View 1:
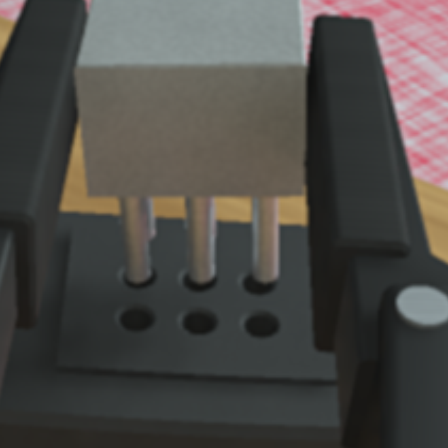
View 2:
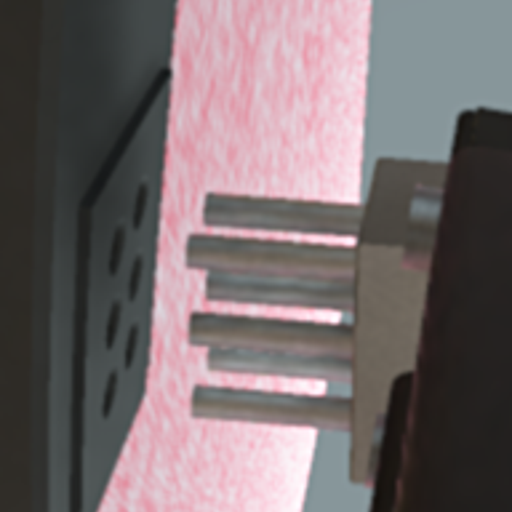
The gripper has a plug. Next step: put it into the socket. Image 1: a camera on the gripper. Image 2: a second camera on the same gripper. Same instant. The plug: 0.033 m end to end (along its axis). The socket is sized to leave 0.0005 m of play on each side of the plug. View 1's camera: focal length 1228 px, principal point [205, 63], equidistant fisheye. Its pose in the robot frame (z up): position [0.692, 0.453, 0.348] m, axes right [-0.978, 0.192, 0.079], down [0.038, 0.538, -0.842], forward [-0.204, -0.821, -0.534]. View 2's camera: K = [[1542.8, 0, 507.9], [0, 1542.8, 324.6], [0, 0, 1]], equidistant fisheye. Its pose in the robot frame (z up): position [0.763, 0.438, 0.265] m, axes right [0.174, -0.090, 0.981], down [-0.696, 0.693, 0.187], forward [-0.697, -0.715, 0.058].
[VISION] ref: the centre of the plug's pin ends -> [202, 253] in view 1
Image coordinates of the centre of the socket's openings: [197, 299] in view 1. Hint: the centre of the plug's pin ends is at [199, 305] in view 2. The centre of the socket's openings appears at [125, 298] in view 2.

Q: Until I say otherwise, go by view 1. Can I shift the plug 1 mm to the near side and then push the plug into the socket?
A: No. Tilt the plug's tail end 6.5° right, pivoting on its tip. Twist it 2.4° counterclockwise, as seen from its tail end. Then make that move, and guide it straight in.
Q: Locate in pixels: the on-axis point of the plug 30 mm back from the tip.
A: [193, 49]
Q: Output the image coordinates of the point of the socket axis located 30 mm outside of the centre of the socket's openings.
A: [217, 110]
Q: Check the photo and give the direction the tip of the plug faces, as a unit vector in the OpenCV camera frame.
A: [0.03, 0.86, 0.51]
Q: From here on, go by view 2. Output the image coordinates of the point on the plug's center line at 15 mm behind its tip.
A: [359, 318]
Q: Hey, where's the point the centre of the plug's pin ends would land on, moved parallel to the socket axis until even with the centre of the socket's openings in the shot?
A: [128, 292]
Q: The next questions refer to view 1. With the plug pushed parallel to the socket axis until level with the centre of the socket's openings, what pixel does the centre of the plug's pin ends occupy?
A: [198, 293]
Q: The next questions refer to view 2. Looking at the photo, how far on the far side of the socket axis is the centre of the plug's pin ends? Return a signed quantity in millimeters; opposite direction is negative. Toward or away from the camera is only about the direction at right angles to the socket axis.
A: +1
